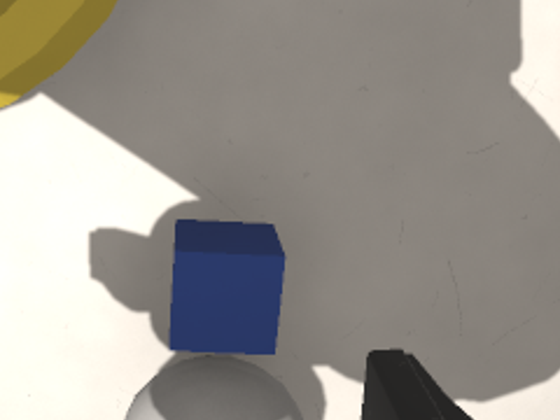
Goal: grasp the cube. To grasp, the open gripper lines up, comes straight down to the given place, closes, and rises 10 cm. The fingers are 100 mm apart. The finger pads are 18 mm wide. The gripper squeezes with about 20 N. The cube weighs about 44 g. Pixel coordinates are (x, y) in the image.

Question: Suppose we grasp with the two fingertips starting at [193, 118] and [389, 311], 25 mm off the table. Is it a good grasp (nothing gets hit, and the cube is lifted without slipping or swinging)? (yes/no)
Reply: no
